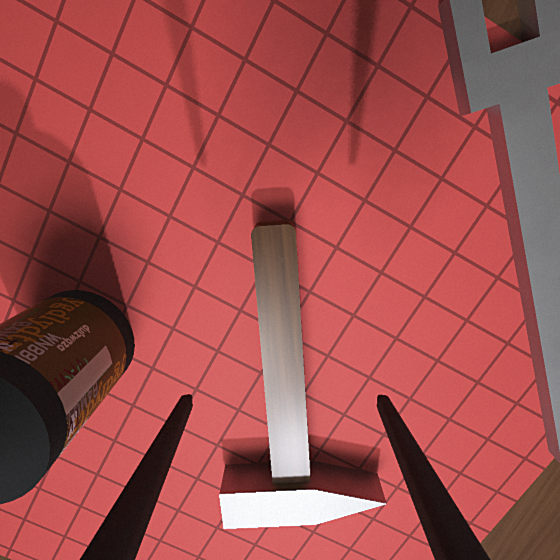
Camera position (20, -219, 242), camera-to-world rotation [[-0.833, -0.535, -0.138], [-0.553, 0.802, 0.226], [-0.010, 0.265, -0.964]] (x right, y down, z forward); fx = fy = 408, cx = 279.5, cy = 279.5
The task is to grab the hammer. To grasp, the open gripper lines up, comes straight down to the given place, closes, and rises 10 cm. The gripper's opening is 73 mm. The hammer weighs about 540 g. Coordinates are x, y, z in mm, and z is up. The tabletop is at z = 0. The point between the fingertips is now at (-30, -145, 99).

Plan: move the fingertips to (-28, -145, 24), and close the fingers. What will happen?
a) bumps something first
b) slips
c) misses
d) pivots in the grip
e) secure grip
c

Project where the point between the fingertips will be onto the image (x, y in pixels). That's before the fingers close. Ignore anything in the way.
(282, 326)

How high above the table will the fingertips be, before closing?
24 mm

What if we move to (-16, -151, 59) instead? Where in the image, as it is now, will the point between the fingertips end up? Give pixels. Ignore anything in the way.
(268, 331)

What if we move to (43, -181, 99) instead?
(171, 223)
